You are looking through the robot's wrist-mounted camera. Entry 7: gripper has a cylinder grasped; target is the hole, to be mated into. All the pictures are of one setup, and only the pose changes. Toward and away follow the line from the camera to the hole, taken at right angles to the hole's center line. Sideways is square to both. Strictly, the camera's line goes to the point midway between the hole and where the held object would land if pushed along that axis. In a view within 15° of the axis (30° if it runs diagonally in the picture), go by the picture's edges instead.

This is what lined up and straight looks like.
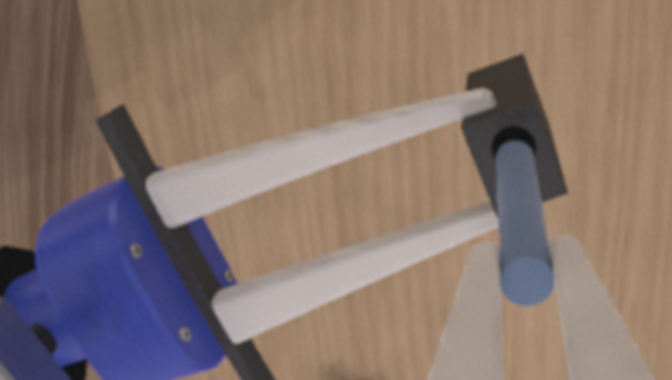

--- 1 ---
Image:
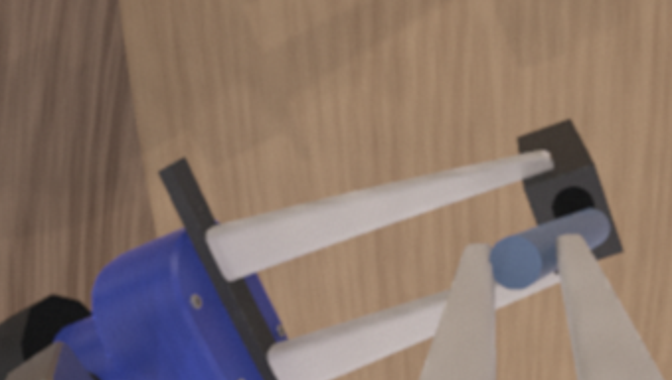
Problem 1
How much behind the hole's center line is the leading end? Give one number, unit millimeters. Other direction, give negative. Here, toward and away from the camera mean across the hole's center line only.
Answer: 1.4

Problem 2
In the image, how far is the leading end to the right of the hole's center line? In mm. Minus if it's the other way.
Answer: 3.0

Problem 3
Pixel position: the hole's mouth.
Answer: (573, 207)

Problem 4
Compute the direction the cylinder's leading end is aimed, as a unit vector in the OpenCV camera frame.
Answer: [0.33, -0.19, 0.92]

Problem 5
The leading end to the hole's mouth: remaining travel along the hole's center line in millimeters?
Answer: 19.2 mm

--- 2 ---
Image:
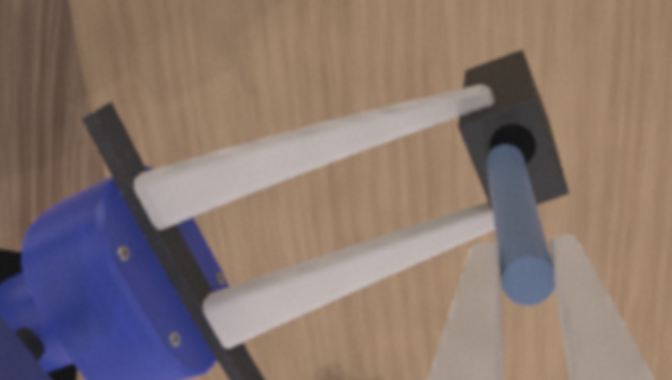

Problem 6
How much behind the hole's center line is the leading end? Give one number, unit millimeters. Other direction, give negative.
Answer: 3.7

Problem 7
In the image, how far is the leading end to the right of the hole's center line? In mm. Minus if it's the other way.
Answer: -2.4

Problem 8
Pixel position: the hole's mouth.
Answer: (512, 146)

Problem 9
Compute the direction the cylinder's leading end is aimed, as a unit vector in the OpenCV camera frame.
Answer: [-0.02, -0.46, 0.89]

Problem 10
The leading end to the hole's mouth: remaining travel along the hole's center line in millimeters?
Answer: 2.7 mm

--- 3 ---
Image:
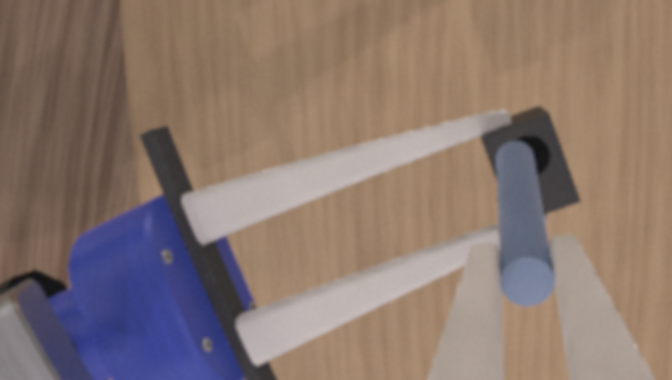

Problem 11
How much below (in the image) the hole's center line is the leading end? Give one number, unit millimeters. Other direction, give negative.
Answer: -1.7

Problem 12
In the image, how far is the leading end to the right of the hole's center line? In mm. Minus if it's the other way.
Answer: -4.7

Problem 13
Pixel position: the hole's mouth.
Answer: (529, 156)

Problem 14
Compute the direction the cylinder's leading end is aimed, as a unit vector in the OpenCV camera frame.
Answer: [0.02, -0.48, 0.88]

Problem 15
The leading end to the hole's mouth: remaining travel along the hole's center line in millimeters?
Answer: Hard to tell when looking along the axis: about 12 to 37 mm. A side view would help.

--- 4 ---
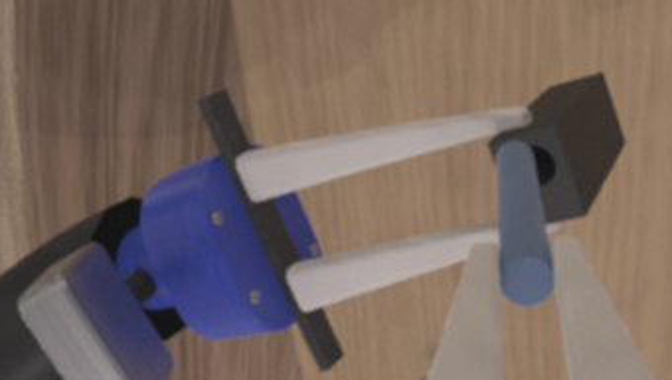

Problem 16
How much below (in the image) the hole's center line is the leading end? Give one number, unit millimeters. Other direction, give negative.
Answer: -8.1

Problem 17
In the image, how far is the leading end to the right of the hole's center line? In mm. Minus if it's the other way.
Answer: -0.9

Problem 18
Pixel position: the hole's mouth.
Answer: (534, 166)

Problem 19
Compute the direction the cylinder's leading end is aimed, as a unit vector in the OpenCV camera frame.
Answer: [0.02, -0.48, 0.88]

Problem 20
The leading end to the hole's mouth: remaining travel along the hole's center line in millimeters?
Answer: 18.4 mm

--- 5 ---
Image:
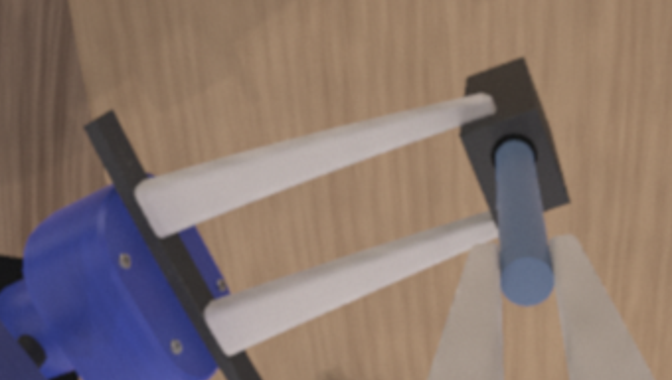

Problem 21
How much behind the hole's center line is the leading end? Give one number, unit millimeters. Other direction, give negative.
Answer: 0.3

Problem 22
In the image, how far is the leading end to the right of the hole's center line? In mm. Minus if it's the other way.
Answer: 0.0

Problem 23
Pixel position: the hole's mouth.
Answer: (514, 155)

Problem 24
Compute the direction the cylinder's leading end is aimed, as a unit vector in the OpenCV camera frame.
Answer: [0.01, -0.48, 0.88]

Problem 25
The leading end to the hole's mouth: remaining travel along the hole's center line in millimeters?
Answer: 1.9 mm
